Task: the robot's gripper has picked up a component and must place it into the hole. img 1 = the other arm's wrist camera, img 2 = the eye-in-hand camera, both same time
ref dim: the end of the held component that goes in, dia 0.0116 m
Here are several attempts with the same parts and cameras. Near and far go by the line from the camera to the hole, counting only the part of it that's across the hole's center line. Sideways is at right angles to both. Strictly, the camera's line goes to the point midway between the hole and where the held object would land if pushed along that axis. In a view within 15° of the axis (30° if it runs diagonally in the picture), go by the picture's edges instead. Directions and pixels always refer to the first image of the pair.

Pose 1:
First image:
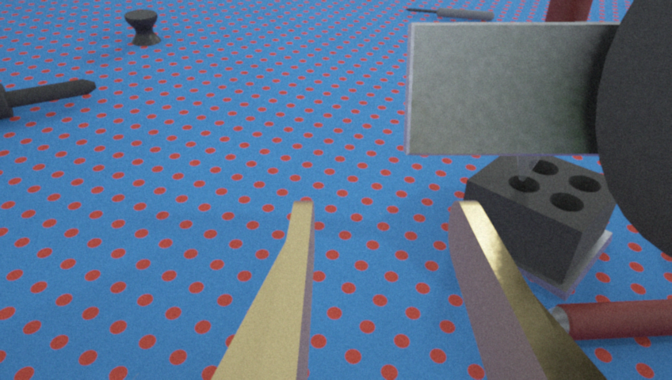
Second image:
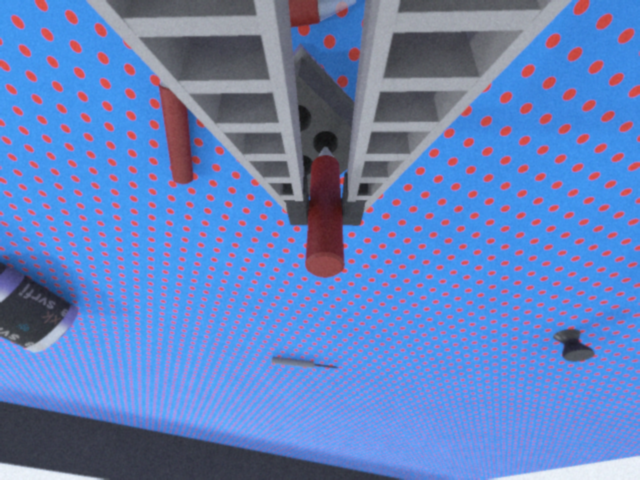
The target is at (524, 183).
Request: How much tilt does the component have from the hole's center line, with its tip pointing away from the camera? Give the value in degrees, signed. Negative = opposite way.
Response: 0
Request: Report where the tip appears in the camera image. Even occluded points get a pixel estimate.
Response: (521, 179)

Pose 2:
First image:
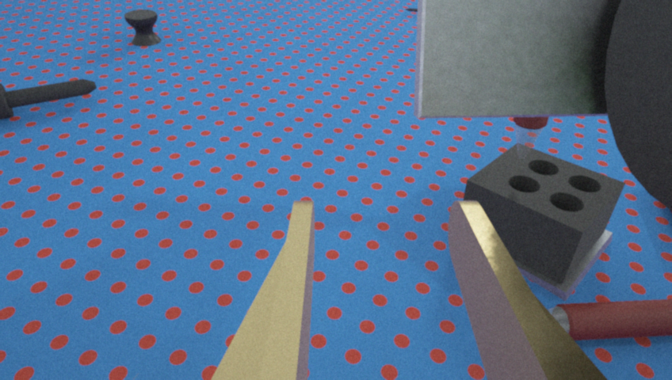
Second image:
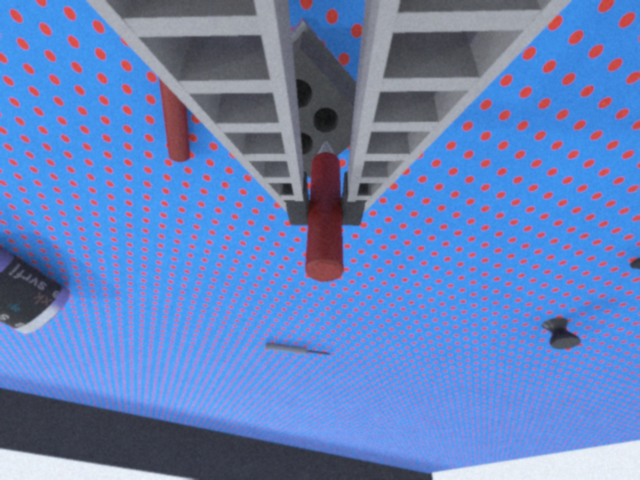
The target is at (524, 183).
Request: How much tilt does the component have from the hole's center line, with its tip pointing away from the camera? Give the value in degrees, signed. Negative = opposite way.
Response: -3
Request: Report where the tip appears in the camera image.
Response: (521, 158)
